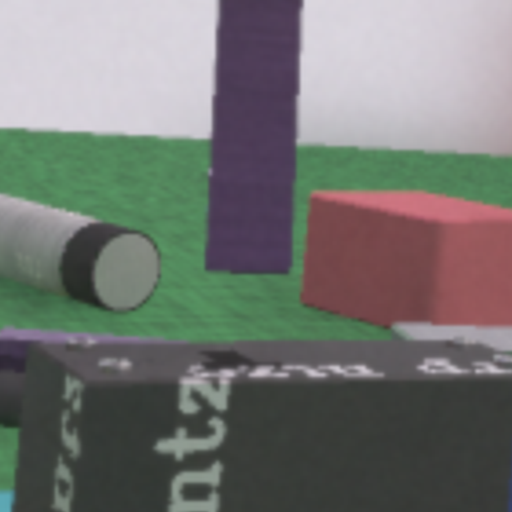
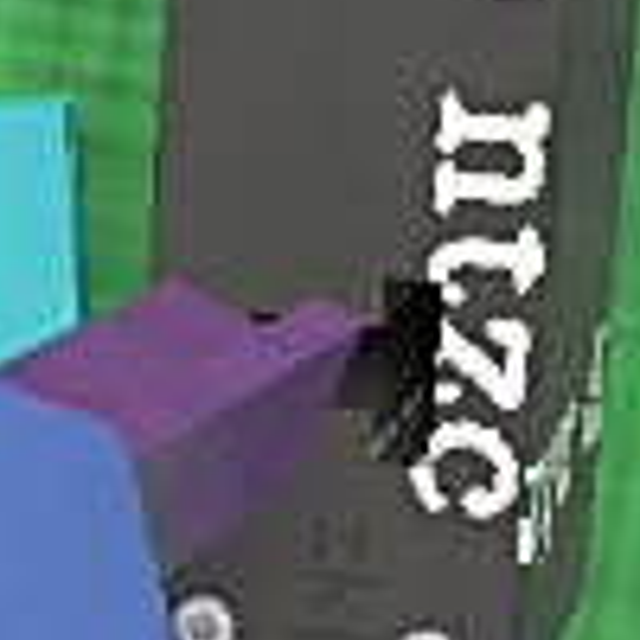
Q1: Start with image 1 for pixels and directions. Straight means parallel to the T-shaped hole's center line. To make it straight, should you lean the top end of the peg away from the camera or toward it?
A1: toward
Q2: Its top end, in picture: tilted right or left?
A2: left
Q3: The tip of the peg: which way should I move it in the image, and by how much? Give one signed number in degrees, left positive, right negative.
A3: 3°
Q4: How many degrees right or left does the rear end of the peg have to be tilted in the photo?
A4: 3° right.
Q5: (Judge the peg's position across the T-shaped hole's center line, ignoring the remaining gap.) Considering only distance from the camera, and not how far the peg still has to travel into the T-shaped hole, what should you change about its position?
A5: Move it closer to the camera
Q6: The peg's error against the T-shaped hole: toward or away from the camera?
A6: Away
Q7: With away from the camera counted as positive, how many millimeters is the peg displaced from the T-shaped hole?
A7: 4 mm
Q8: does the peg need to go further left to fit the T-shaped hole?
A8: yes
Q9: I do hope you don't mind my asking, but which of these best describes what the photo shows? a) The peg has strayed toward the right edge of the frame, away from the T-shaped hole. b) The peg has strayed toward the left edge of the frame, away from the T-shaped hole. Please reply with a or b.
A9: a
